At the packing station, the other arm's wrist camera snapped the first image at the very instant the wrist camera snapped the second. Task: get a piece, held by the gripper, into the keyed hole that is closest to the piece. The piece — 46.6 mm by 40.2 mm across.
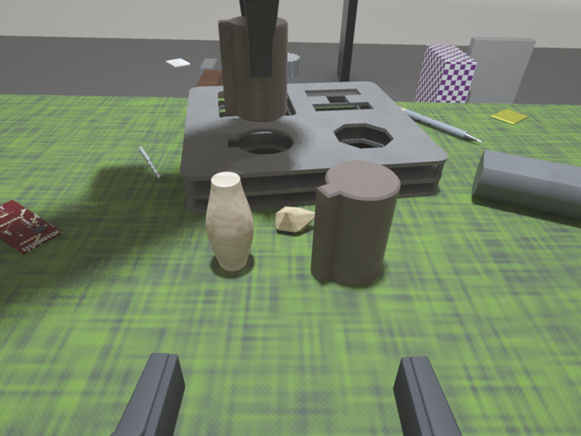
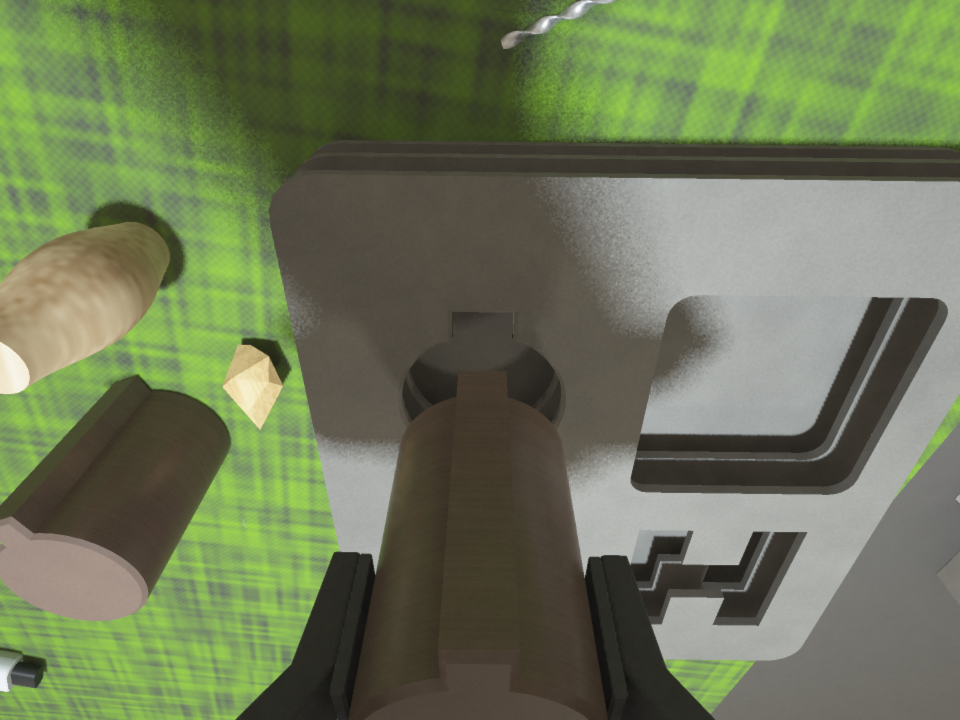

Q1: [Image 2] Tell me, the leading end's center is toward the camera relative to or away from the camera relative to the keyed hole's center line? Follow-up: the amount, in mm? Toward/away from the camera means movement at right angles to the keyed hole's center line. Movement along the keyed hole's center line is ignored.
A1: 2.9 mm toward
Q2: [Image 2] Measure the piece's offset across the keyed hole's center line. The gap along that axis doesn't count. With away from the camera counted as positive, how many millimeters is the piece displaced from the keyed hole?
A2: -2.9 mm
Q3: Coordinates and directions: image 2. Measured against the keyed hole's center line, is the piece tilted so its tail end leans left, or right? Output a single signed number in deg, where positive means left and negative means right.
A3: 0
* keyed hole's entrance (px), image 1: (264, 140)
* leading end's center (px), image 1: (260, 111)
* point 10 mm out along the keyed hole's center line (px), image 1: (264, 128)
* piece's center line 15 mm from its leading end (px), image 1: (259, 92)
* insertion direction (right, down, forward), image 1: [-0.02, 0.79, 0.61]
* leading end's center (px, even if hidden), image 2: (481, 455)
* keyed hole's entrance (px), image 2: (481, 404)
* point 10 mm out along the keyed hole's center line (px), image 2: (481, 427)
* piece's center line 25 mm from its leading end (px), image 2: (480, 540)
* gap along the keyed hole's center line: 23.8 mm
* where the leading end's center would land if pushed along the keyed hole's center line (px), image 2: (482, 395)
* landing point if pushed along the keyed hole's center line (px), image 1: (261, 140)
